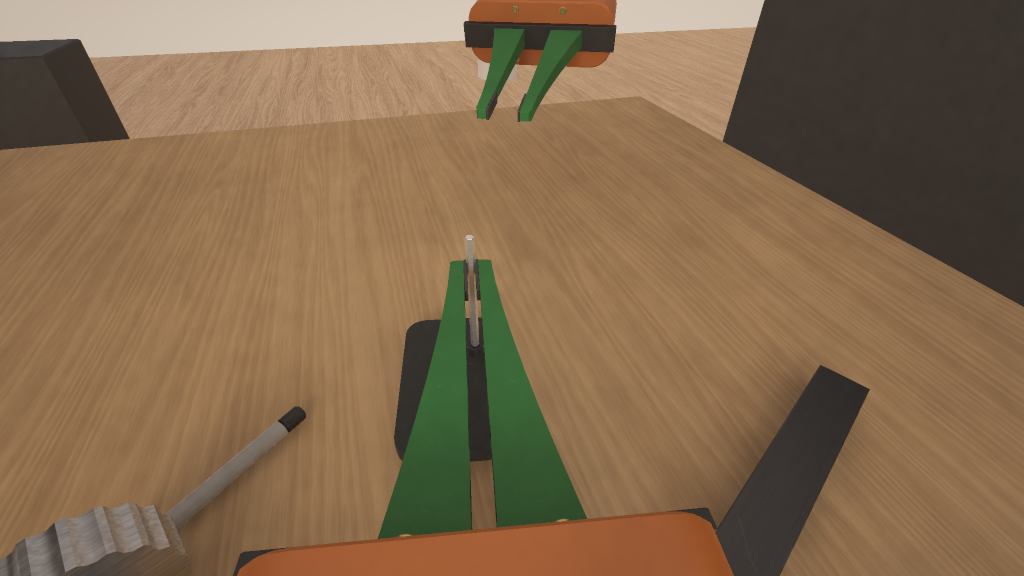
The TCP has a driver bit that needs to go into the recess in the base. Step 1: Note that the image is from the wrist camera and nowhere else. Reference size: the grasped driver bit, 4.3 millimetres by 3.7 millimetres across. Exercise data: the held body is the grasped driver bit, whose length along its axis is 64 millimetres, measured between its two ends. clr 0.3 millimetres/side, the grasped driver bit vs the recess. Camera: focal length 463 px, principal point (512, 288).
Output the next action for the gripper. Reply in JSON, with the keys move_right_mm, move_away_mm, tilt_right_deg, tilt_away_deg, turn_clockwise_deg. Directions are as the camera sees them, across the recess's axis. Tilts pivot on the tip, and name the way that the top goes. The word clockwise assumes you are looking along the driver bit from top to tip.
{"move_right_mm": 0.0, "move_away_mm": -0.2, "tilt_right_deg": 0, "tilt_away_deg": 0, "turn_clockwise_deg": 0}

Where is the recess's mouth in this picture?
(475, 344)

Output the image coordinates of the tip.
(475, 344)

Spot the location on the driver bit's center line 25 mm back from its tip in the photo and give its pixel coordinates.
(473, 307)

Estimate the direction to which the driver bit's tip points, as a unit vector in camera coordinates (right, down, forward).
[-0.01, 0.79, 0.62]

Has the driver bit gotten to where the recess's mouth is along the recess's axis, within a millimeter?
yes

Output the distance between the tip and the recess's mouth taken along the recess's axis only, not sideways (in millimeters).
0.2

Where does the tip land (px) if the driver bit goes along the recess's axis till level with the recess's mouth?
(475, 344)

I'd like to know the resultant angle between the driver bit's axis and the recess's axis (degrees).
0
